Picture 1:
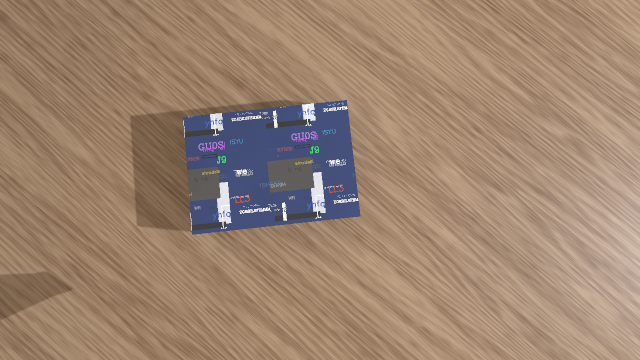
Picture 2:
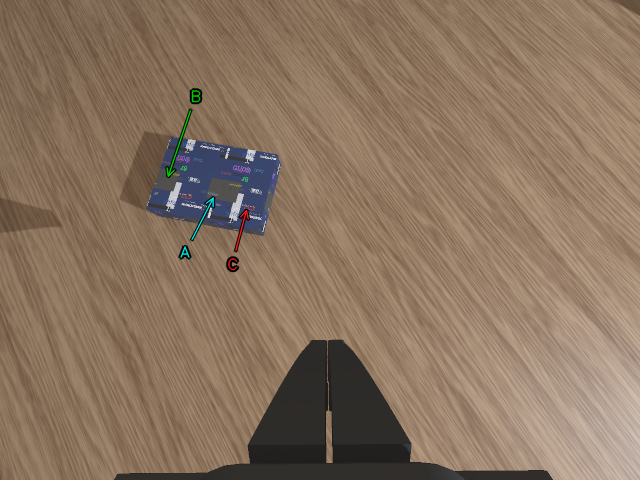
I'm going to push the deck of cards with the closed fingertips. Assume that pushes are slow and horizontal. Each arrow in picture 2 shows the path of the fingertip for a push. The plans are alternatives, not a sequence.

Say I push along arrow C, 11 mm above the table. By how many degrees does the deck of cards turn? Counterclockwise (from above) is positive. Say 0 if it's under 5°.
16

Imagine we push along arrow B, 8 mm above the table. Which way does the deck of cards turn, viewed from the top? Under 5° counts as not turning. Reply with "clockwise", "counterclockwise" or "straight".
counterclockwise
